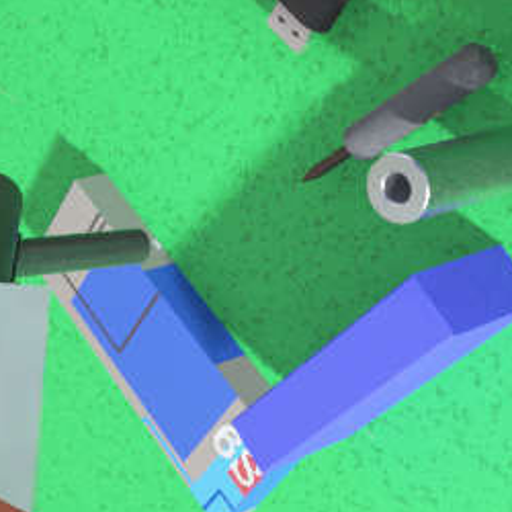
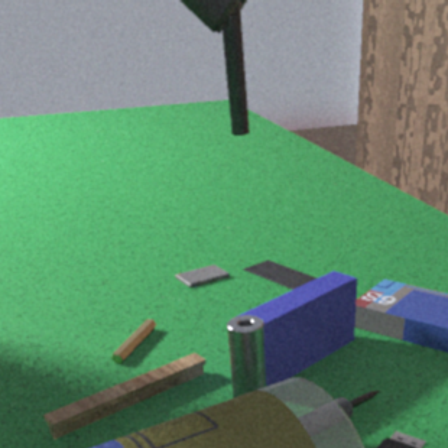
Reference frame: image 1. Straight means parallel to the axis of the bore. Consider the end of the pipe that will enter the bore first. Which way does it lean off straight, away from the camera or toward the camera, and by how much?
Away from the camera, 4°
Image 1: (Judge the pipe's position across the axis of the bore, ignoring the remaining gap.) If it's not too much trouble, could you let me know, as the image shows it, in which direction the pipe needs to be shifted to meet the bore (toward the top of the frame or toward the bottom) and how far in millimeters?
Toward the bottom of the frame, 2.0 mm
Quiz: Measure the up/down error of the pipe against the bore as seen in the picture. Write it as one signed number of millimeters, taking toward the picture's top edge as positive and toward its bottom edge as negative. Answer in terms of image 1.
+2.0 mm
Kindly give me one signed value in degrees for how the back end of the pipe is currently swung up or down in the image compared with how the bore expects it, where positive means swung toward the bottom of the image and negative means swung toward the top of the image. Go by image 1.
-6°
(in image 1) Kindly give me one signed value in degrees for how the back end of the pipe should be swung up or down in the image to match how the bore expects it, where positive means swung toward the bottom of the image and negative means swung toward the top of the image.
+6°
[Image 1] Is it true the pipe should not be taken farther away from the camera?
Yes
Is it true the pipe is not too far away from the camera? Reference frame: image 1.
No
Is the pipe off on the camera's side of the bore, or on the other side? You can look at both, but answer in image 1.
the other side
